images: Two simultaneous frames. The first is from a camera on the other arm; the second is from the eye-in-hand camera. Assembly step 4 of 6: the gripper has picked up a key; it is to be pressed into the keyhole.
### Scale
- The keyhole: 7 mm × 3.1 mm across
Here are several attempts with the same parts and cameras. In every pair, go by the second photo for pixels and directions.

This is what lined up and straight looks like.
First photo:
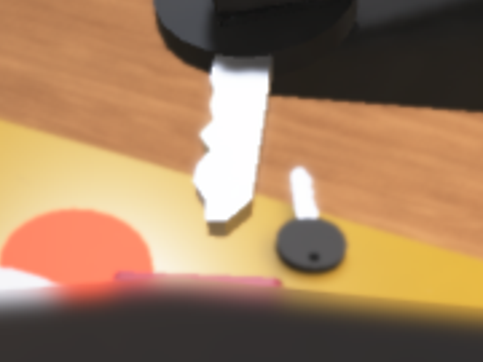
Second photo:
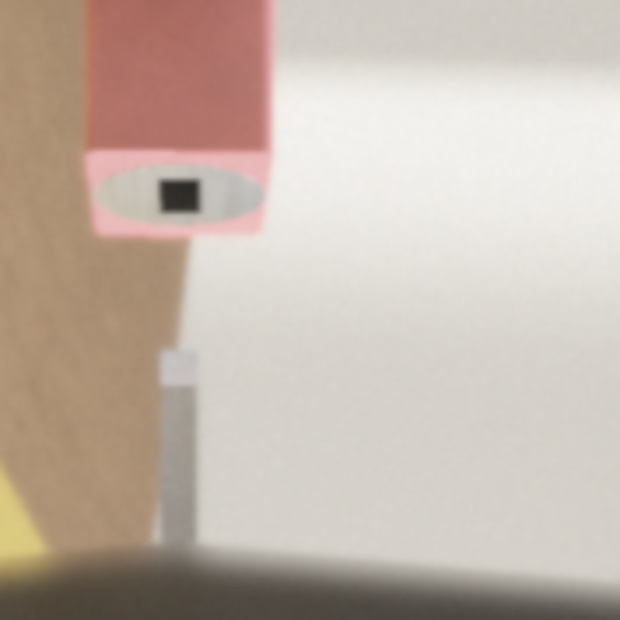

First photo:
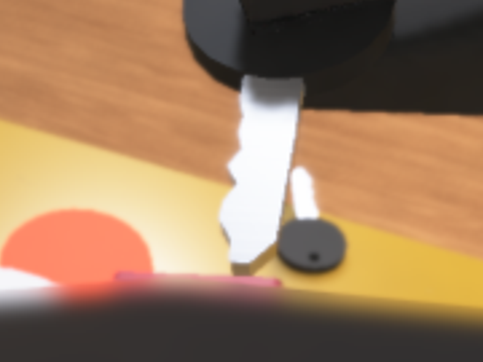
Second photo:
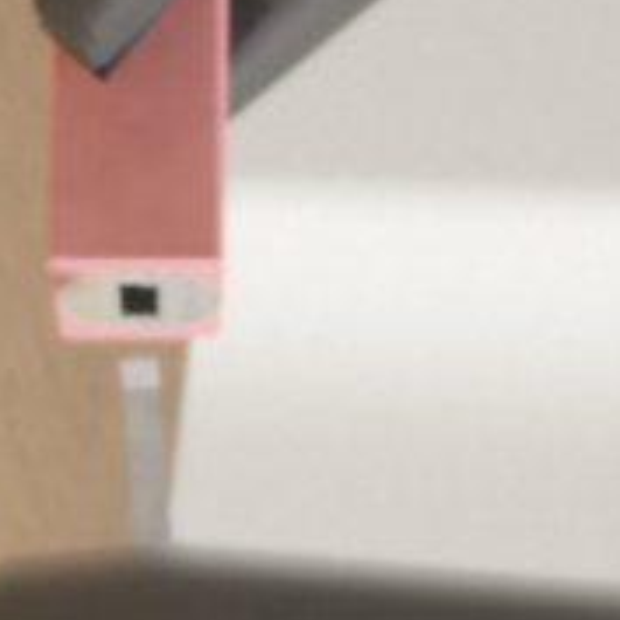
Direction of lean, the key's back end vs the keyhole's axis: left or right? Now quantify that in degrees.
right, 5°
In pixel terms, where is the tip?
(139, 363)
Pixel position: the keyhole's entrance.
(139, 300)
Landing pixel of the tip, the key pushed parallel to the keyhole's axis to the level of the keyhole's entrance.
(139, 285)
